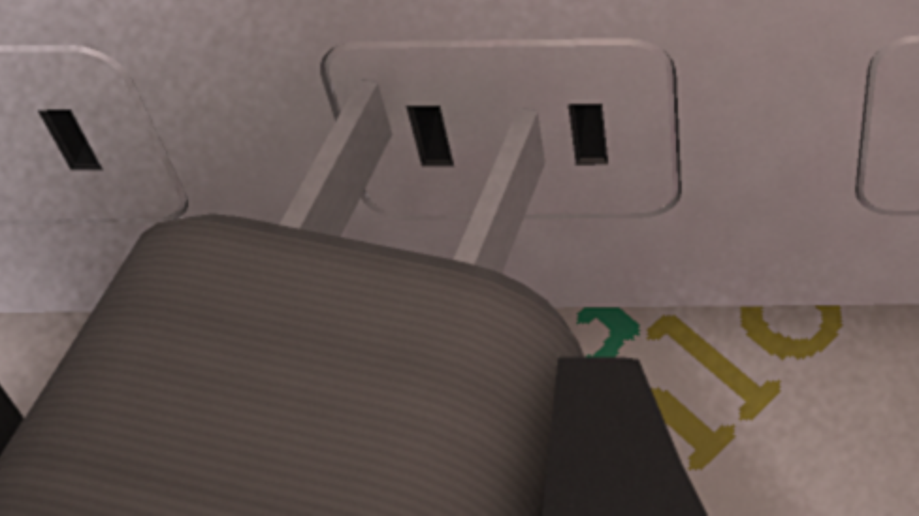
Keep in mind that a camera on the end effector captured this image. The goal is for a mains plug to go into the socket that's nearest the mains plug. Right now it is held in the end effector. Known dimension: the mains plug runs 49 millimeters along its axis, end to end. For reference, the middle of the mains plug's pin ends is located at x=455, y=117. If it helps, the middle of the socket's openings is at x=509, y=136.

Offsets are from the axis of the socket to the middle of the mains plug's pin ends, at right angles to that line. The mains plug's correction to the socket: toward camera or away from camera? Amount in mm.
Away from camera, 3.3 mm.
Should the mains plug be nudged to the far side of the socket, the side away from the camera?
Yes
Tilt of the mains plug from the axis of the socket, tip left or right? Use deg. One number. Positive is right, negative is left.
12
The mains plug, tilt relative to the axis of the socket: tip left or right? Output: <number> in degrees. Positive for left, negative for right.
-12
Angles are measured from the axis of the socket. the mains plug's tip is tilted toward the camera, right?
yes
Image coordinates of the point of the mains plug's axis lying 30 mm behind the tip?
x=280, y=489
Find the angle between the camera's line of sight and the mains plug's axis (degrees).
56°
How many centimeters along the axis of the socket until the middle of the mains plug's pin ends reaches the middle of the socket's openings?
0.18 cm
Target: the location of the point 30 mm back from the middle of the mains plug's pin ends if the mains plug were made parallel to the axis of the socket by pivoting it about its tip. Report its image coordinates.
x=385, y=492
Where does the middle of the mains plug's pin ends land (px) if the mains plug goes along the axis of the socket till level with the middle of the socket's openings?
x=458, y=100
